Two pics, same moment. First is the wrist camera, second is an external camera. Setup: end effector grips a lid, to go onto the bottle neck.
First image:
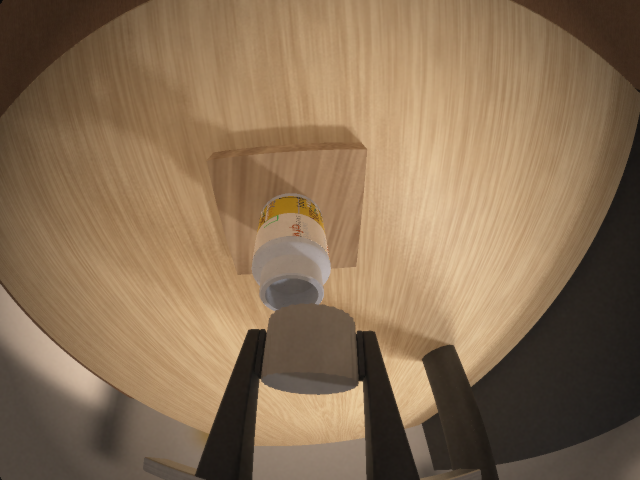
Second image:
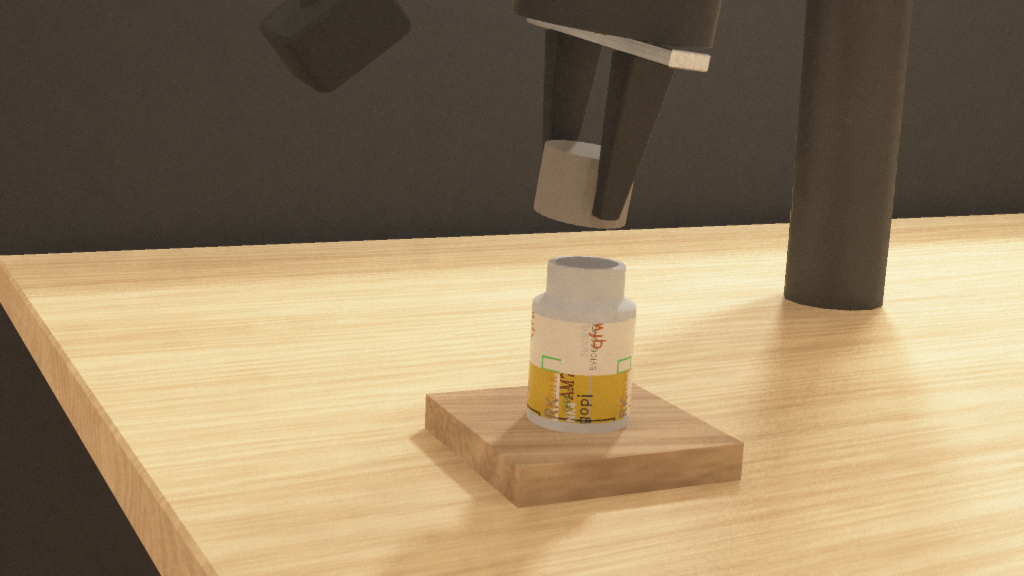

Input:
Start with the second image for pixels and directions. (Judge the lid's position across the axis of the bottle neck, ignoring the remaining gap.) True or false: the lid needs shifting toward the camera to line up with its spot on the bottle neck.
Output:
True
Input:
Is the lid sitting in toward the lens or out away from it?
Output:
out
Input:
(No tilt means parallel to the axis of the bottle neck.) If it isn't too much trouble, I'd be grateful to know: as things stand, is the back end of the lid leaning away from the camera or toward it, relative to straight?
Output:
Toward
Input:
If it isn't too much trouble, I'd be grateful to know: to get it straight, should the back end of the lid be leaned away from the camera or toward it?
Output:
Away
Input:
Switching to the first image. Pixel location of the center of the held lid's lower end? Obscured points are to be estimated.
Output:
(311, 325)
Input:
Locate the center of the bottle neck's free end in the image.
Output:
(291, 296)
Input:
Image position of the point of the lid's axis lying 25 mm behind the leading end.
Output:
(309, 383)
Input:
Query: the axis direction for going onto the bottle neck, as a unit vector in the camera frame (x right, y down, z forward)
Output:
[-0.12, -0.62, 0.78]
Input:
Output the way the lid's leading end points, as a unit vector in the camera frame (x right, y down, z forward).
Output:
[0.00, -0.69, 0.73]
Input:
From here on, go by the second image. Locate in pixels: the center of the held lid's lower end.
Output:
(579, 215)
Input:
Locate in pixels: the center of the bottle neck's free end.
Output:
(586, 262)
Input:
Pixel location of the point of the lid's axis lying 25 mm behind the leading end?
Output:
(591, 153)
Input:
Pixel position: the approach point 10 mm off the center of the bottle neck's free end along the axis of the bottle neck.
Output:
(588, 237)
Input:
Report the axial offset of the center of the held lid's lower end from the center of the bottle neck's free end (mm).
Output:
17.0 mm
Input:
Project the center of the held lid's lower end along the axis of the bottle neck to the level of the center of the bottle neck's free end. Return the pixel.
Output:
(576, 258)
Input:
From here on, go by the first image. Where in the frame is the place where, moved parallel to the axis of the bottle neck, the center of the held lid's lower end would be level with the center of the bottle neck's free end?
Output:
(309, 295)
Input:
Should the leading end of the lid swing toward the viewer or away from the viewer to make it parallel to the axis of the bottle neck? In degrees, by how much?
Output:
Away, 5.1°
